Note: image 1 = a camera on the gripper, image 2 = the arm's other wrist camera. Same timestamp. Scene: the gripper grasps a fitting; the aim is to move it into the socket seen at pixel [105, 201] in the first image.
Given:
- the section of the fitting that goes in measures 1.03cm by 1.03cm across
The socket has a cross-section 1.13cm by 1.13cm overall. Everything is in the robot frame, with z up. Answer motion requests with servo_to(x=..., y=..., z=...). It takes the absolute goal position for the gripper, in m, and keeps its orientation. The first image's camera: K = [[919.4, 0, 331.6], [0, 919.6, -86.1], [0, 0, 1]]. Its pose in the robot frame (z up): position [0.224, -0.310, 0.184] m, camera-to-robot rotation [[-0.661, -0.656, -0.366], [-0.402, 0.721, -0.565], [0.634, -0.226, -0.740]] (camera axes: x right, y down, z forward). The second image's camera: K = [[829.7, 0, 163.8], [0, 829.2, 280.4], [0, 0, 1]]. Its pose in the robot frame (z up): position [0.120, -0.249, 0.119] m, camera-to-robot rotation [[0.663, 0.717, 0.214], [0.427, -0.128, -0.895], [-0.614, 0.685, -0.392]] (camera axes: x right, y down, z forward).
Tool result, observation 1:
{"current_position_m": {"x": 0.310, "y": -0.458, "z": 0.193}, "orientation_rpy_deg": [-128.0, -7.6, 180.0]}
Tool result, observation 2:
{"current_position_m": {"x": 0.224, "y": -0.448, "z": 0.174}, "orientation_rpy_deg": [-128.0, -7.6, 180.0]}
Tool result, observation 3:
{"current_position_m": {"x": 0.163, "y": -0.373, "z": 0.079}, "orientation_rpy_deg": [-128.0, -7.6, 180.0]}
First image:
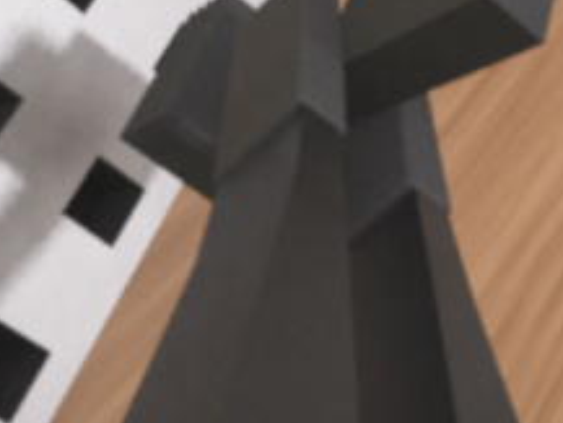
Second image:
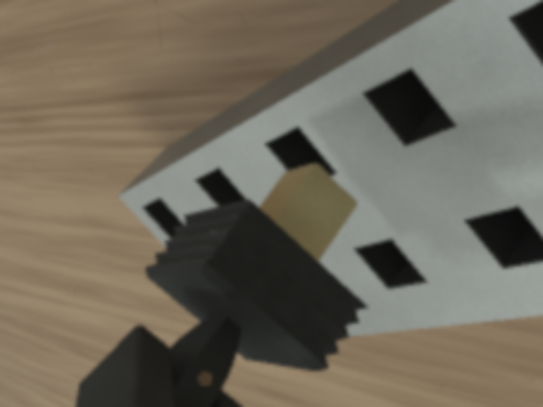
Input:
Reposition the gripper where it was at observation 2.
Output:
servo_to(x=0.224, y=-0.448, z=0.174)
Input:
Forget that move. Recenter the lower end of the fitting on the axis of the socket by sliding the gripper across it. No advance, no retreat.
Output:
servo_to(x=0.162, y=-0.361, z=0.079)
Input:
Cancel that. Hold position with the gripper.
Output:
servo_to(x=0.163, y=-0.373, z=0.079)
